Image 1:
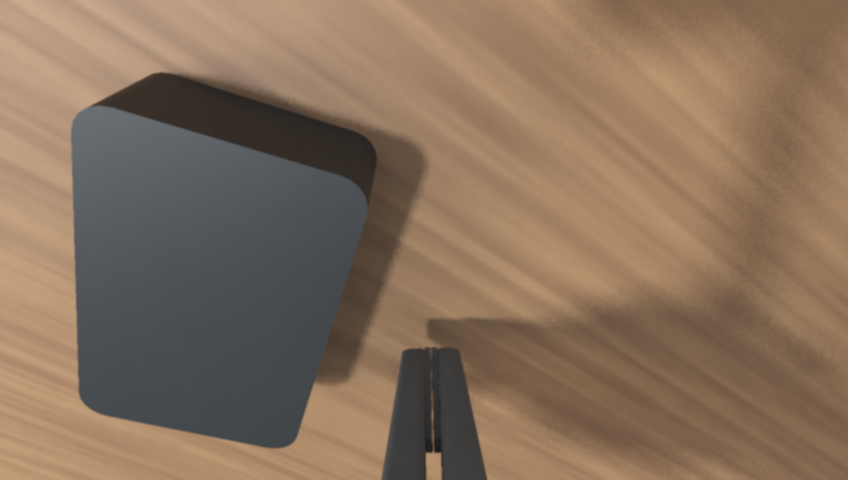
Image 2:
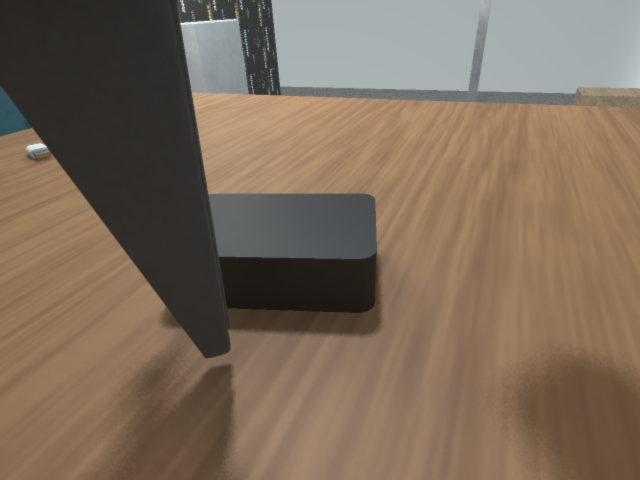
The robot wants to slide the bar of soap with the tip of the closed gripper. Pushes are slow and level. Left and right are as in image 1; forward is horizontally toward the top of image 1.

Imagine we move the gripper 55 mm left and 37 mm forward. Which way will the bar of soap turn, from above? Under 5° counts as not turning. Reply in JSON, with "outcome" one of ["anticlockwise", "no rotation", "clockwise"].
{"outcome": "anticlockwise"}
